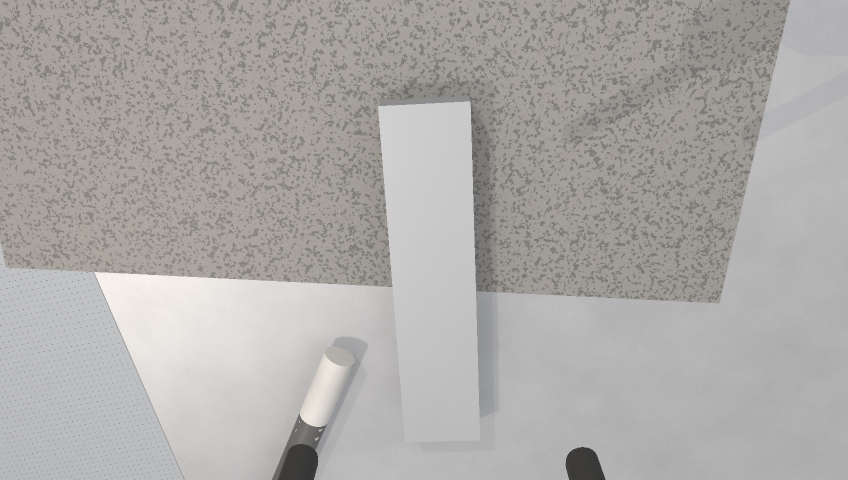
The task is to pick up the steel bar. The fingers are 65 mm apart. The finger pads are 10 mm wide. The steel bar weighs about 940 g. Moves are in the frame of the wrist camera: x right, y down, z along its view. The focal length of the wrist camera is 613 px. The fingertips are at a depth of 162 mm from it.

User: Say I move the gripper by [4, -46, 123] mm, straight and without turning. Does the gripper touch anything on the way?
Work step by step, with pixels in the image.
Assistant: Path of the gripper's tip: [441, 456] to [441, 264]
Height above the table: 148 mm to 17 mm
Nothing is in the way.
Answer: No.
